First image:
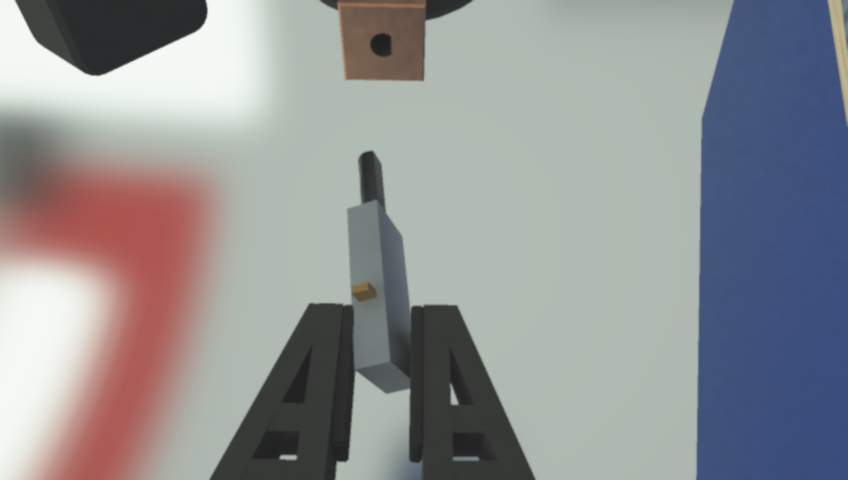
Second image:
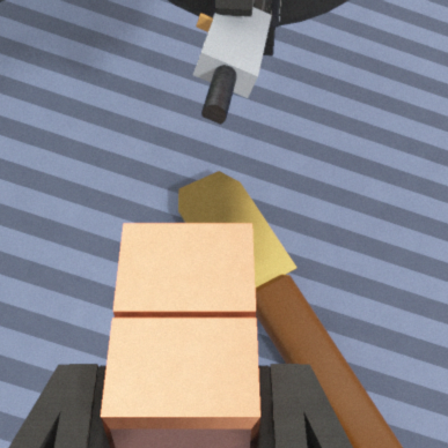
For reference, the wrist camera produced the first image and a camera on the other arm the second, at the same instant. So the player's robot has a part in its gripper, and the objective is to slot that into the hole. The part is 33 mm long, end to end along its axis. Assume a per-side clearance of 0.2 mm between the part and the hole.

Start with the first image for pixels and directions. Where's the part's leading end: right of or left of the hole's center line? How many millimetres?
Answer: 0.3 mm left
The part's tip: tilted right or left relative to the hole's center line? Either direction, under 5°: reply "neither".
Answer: Left
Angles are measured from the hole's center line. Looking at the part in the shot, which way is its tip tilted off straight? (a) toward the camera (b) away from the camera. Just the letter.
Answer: a
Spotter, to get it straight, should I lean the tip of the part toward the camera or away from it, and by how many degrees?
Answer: Away from the camera, 8°
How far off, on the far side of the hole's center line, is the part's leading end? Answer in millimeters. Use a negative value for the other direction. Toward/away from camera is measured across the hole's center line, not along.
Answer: 2.8
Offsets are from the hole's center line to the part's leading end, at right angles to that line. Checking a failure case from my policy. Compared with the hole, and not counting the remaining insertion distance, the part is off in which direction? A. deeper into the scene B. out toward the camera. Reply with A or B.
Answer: A
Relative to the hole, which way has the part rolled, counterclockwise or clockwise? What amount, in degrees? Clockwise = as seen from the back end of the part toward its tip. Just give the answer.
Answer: 20° counterclockwise
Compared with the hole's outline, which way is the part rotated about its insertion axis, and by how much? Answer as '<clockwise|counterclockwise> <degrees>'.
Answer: counterclockwise 20
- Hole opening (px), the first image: (383, 45)
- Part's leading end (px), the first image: (370, 158)
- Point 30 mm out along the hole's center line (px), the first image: (373, 159)
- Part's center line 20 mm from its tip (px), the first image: (380, 279)
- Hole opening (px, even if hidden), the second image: (190, 261)
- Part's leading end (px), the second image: (213, 115)
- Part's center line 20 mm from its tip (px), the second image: (232, 49)
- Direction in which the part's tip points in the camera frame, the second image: [-0.15, 0.70, -0.69]
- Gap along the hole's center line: 26.7 mm
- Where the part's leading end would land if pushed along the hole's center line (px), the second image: (212, 258)
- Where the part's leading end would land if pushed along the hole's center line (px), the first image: (379, 59)
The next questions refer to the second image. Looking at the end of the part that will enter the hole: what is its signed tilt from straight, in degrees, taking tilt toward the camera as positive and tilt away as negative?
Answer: 6°
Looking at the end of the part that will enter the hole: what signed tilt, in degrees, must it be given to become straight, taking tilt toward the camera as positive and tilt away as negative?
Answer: -6°
